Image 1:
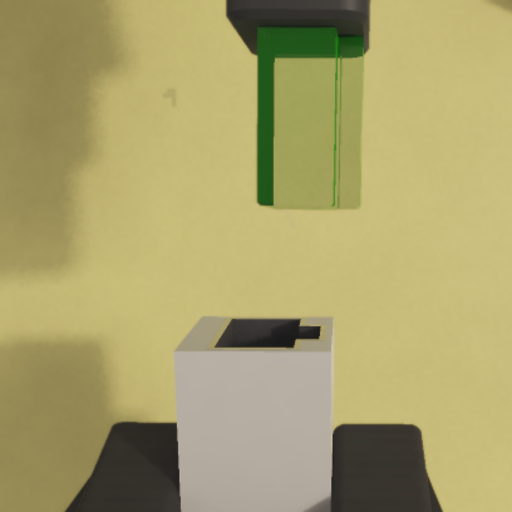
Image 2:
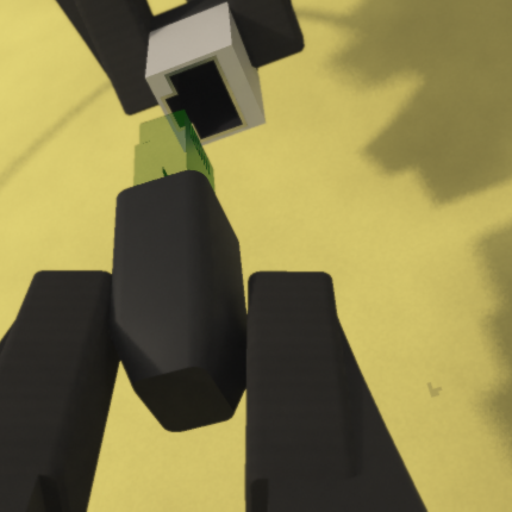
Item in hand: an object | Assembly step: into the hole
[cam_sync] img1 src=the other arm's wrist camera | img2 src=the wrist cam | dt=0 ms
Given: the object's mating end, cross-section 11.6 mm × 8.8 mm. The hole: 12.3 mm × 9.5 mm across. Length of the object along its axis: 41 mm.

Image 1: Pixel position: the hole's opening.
(260, 332)
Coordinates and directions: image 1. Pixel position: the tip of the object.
(300, 208)
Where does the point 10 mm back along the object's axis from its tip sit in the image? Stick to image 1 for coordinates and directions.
(302, 97)
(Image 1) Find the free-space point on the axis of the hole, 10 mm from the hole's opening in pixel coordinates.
(258, 230)
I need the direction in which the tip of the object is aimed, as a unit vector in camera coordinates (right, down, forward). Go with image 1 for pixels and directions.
[-0.02, 0.99, 0.13]
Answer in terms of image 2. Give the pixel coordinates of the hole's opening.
(206, 100)
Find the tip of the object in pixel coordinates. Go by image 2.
(177, 145)
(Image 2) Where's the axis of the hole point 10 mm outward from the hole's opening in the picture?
(208, 135)
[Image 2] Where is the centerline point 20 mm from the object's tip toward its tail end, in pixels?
(180, 248)
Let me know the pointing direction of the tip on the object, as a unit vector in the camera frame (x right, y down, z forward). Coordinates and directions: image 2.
[-0.06, -0.68, 0.73]
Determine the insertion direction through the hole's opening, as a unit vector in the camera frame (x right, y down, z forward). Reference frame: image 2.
[-0.03, -0.59, 0.81]
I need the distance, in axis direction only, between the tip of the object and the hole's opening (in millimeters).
12
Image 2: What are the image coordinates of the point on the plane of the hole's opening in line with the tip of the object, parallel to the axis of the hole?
(178, 102)
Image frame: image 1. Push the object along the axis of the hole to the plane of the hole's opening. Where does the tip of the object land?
(301, 336)
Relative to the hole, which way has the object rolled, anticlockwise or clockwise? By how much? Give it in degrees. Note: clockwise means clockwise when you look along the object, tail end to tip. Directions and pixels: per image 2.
2.2° clockwise
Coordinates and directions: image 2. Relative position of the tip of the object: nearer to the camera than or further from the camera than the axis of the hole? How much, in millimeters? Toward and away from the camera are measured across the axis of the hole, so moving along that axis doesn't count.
0 mm
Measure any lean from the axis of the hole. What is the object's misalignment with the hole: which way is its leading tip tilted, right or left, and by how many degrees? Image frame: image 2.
Left, 1.8 degrees
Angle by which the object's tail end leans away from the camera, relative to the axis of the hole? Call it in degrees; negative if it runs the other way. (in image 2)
+6.3
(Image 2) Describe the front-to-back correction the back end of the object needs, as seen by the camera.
Leaning toward the camera
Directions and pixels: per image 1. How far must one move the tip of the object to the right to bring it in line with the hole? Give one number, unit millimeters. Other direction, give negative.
-4
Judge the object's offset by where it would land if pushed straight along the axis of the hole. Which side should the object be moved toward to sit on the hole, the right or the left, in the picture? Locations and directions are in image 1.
left
